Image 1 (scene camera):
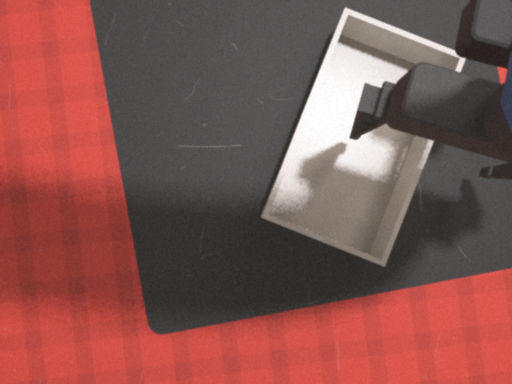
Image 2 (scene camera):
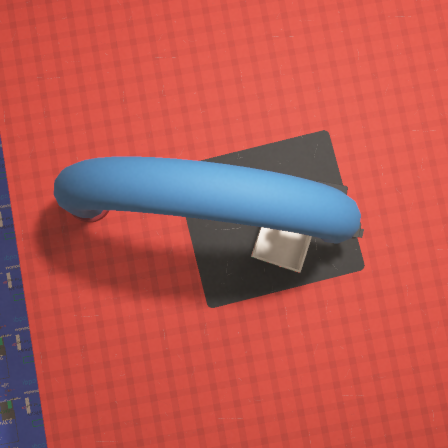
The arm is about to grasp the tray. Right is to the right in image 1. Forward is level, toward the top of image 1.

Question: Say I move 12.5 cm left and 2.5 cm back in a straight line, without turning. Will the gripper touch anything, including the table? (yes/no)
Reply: yes
